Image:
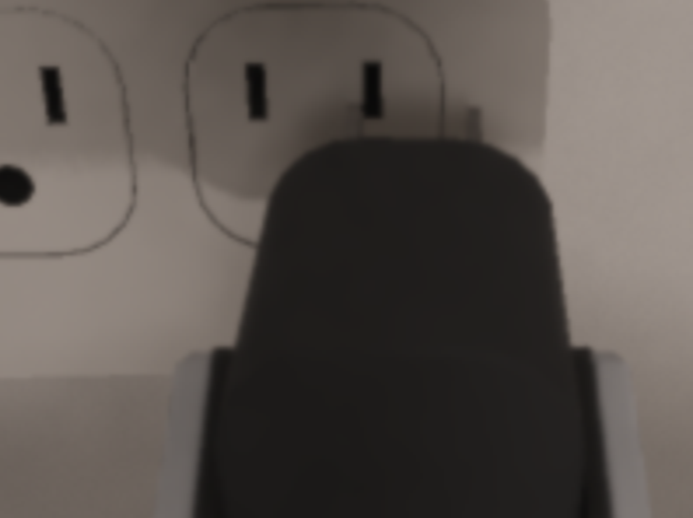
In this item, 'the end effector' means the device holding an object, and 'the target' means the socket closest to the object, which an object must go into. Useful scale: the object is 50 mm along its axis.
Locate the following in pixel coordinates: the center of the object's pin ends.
(413, 170)

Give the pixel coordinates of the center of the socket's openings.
(316, 133)

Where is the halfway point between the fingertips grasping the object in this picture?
(402, 370)

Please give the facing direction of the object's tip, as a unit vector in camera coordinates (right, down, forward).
[0.03, -0.51, 0.86]

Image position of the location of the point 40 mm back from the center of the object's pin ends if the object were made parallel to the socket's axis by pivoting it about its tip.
(432, 397)

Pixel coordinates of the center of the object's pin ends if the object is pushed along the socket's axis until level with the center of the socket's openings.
(411, 152)

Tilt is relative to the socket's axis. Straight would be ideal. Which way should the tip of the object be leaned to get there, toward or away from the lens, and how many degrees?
Away from the lens, 2°

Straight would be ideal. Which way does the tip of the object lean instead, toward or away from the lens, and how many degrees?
Toward the lens, 2°

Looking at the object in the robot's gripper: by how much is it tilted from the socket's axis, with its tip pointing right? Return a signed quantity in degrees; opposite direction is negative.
+3

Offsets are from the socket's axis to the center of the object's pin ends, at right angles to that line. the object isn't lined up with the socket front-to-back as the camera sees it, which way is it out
back, away from the camera

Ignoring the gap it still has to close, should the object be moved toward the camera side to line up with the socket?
Yes
